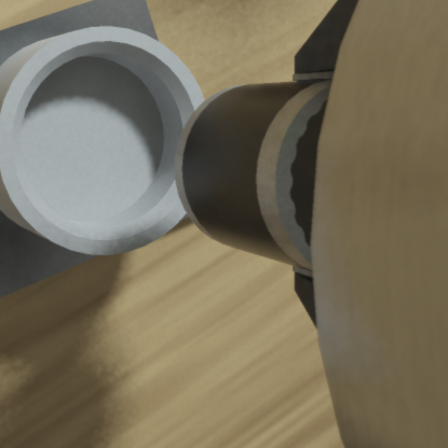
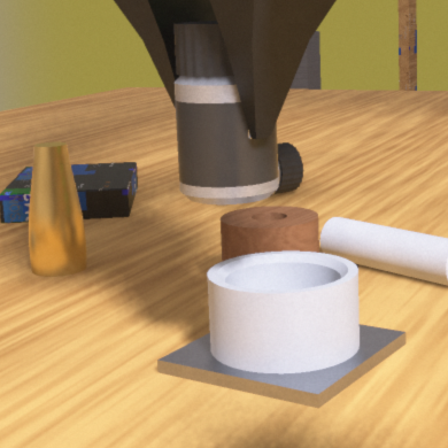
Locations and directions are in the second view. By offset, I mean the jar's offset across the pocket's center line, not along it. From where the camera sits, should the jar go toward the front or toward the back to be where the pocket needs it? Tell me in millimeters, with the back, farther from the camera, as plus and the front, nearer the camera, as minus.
+5 mm

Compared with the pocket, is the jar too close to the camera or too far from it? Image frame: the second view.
Too close

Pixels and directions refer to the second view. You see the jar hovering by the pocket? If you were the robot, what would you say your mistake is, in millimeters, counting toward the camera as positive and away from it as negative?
+5 mm

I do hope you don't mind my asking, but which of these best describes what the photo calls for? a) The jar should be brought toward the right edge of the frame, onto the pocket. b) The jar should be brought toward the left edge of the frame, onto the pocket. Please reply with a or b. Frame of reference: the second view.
a

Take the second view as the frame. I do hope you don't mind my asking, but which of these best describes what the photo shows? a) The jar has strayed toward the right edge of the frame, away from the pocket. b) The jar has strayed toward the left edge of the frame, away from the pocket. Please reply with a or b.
b
